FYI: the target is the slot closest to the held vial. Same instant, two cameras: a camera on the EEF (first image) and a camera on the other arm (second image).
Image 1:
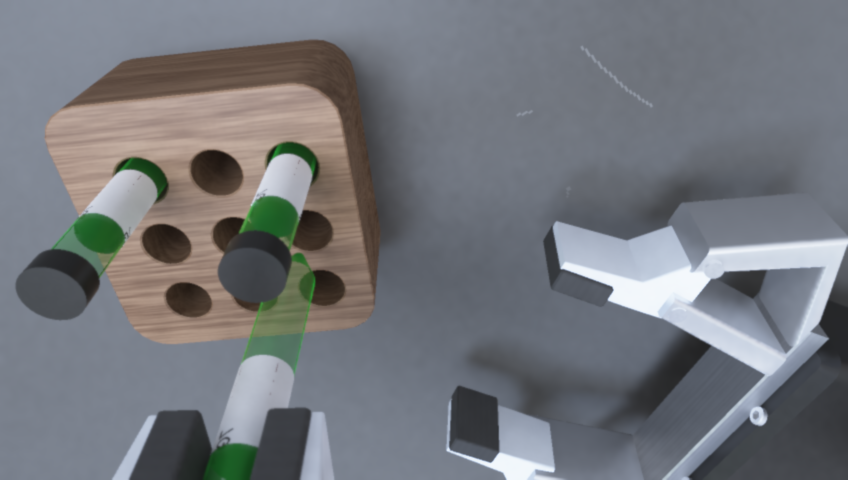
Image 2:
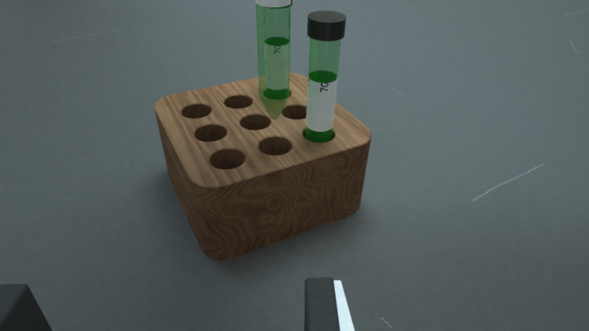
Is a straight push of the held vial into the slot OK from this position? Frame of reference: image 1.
Yes. It's lined up and straight, so push it straight in.
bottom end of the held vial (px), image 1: (299, 256)
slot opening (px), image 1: (308, 231)
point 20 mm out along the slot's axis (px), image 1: (295, 280)
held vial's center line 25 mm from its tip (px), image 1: (279, 329)
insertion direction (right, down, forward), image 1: [-0.02, -0.55, 0.84]
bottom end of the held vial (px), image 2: (274, 117)
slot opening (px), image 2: (275, 145)
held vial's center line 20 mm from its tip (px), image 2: (273, 61)
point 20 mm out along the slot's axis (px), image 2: (274, 93)
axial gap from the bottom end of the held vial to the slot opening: 11 mm
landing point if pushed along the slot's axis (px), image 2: (274, 144)
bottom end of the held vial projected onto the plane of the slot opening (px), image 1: (305, 231)
